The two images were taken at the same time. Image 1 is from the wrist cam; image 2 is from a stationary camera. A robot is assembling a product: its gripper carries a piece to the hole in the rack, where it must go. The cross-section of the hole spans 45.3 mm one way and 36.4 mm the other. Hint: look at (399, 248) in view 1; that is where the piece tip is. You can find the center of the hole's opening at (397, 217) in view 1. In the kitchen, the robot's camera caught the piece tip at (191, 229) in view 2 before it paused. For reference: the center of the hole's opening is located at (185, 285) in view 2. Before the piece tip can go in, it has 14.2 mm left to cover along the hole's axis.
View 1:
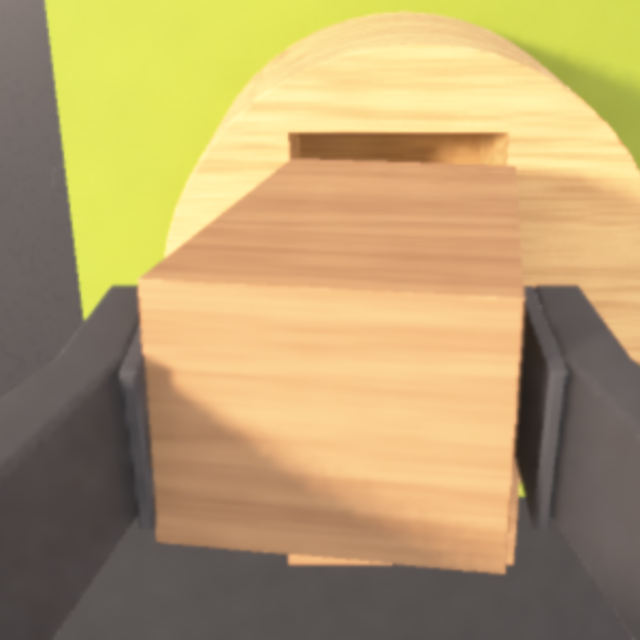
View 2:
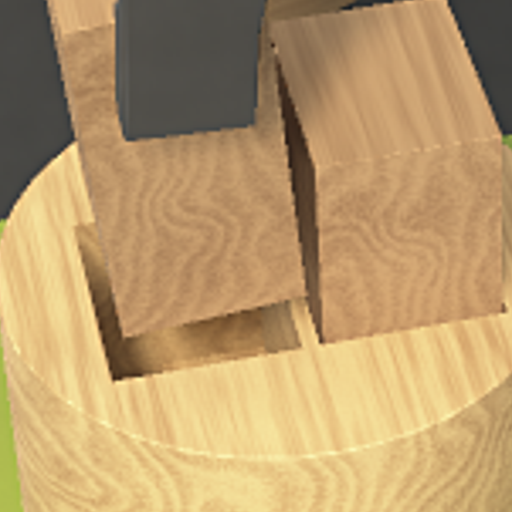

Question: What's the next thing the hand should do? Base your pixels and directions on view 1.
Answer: Swing the piece's rear end 8 degrees to the right and 6 degrees further from the camera, pivoting on its tip. Shift the piece 2.0 mm nearer to the camera. Then slide it straight in.
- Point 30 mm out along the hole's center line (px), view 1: (404, 266)
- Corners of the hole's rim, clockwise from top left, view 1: (288, 132), (509, 132), (498, 296), (292, 296)
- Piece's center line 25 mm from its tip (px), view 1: (385, 284)
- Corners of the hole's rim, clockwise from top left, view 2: (72, 225), (254, 194), (303, 348), (111, 381)
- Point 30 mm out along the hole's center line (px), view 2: (175, 167)
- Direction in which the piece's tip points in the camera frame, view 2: [0.08, 0.65, 0.76]
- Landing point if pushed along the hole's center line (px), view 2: (196, 284)
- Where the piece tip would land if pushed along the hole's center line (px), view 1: (396, 226)
